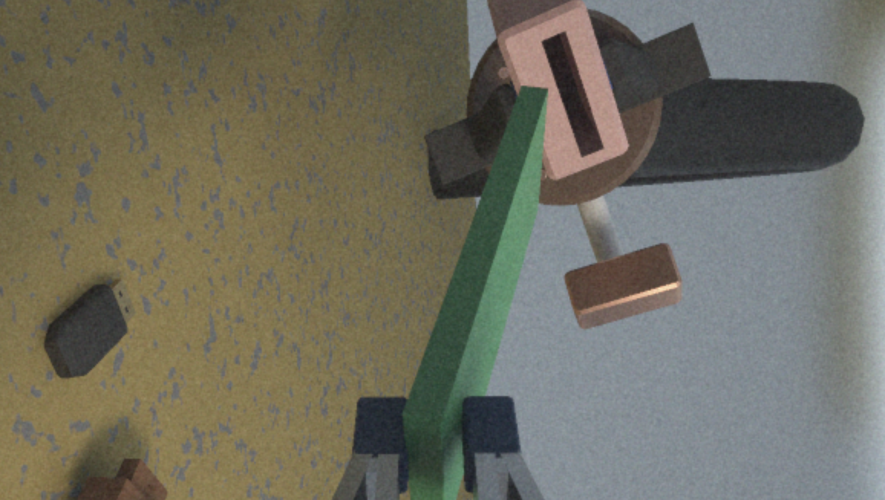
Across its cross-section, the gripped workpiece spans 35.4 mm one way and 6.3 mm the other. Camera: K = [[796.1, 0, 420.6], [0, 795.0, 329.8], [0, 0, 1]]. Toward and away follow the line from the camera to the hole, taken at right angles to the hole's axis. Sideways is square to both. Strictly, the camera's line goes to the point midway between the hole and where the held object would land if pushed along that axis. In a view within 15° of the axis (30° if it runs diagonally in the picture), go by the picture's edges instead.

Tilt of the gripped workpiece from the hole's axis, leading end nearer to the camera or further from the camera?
Nearer
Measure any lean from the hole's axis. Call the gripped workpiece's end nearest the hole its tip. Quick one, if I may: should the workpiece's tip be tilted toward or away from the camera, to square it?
Away
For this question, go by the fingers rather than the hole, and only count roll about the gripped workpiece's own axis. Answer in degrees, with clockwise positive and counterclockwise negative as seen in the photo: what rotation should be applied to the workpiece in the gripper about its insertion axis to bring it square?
+2°
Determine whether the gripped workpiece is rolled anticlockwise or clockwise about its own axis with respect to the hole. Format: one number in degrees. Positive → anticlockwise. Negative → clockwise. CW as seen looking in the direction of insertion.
-23
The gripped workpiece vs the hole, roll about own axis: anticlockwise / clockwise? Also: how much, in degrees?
Clockwise, 23 degrees
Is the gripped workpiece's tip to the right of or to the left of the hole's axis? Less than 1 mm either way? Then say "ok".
Left
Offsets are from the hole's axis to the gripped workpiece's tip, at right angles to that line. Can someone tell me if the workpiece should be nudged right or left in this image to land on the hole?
It should be nudged right.
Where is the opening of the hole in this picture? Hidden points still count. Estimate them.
(573, 97)
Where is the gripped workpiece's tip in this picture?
(530, 150)
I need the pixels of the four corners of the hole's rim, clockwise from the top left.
(541, 41), (565, 30), (604, 148), (581, 157)
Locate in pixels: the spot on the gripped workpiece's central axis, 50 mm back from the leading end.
(486, 289)
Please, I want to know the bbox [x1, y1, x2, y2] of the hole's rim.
[541, 30, 604, 157]
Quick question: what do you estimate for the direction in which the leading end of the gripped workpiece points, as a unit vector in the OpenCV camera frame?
[0.27, -0.72, 0.64]
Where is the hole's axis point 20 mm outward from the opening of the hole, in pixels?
(585, 121)
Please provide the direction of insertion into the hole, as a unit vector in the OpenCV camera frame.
[0.01, -0.56, 0.83]
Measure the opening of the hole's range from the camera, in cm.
23.5 cm
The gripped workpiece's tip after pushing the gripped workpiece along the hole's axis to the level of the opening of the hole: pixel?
(518, 107)
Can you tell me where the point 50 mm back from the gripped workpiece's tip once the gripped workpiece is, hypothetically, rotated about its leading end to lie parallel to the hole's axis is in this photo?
(557, 246)
